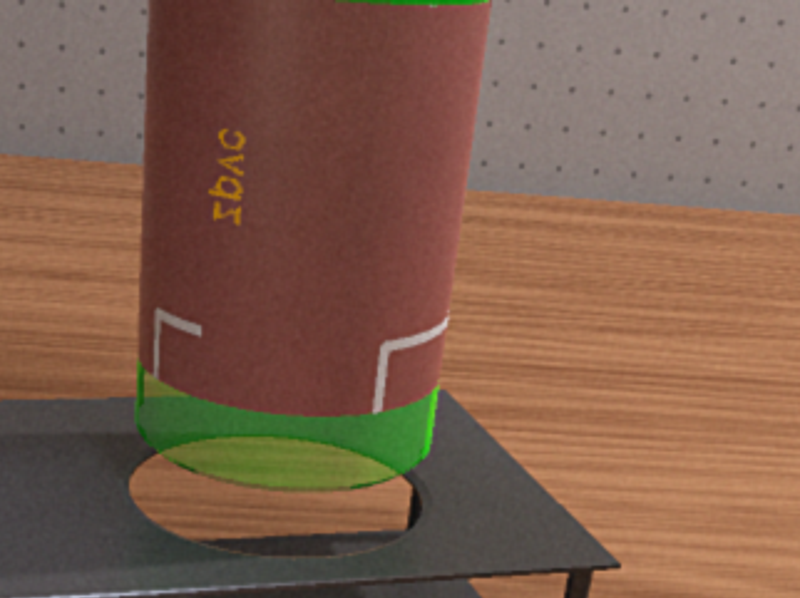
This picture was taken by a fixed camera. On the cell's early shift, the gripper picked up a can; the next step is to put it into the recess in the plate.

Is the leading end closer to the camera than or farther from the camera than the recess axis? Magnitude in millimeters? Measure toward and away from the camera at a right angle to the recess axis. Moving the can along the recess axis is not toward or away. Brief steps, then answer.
Leading end at [283, 435], recess at [276, 486]
Gap along the axis ≈ 12.0 mm
Pushed straight in, it lands at [278, 486]
Its miss has a component of 0.4 px farther from the camera
Scale that way ≈ 1.91 px/mm
Offset = 0.4 / 1.91 = 0.2 mm
So: 0.2 mm farther
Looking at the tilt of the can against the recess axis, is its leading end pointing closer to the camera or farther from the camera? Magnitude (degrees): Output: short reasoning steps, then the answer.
If it were straight, the can would be seen about 68° from end-on
It's seen about 68° from end-on
Its top leans 68 - 68 = 0°
So: 0°
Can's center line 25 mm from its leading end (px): [292, 320]
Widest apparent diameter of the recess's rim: 294 px
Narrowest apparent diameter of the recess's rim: 121 px
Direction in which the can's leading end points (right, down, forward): [-0.08, 0.88, 0.48]
